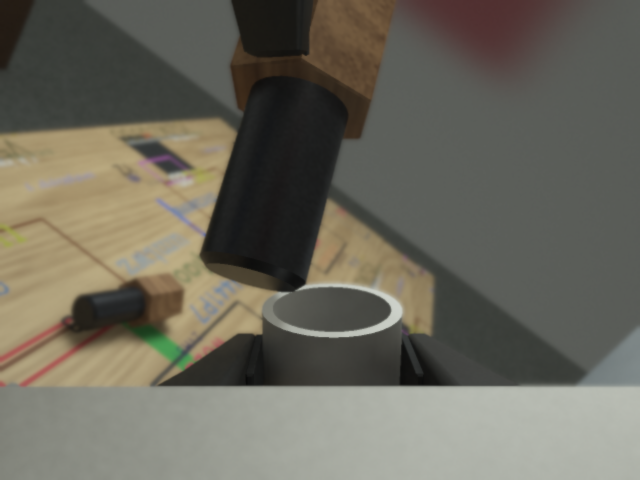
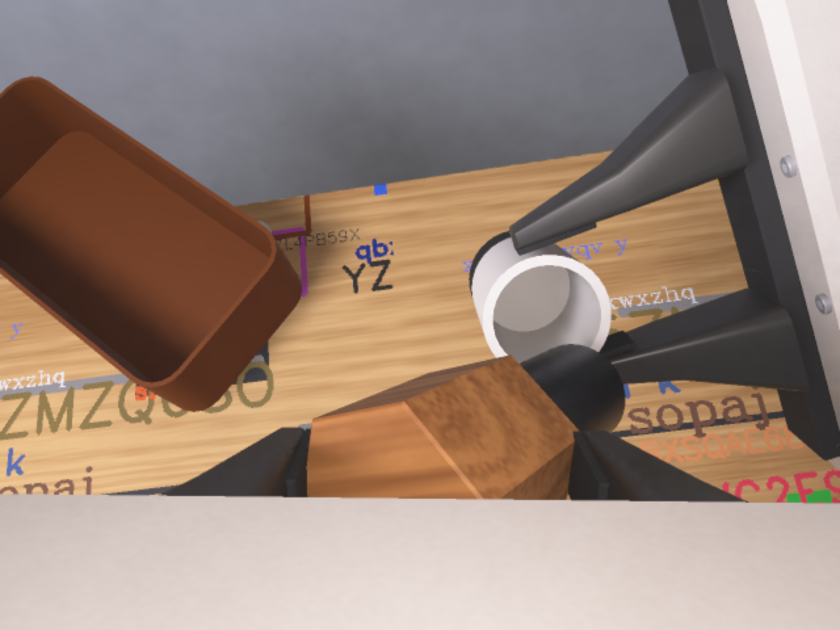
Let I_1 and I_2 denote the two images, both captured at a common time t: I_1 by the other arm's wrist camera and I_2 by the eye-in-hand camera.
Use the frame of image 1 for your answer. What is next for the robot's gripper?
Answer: Swing the grasped item's tail end 15° left and 31° closer to the camera, pivoting on its tip. Shift the grasped item 18.6 mm right. Then slide it straight in.
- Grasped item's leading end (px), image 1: [250, 278]
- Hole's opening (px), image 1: [331, 307]
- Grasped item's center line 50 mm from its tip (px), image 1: [303, 89]
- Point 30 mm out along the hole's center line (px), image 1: [333, 178]
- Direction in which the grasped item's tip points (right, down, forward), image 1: [-0.24, 0.94, -0.26]
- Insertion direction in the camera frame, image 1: [0.00, 0.96, 0.27]
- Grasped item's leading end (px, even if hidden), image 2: [578, 392]
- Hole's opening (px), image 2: [546, 318]
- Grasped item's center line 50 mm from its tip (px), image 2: [480, 453]
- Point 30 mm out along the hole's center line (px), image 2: [570, 352]
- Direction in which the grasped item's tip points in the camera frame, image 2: [0.57, -0.16, 0.81]
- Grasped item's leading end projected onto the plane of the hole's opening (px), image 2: [572, 382]
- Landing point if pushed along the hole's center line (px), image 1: [251, 308]
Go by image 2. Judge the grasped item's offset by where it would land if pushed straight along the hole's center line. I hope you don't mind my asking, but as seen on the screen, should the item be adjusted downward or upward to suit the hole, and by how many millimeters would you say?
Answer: Upward, 17.1 mm
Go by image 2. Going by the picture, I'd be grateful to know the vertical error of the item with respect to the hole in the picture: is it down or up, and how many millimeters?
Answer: Down, 17.1 mm
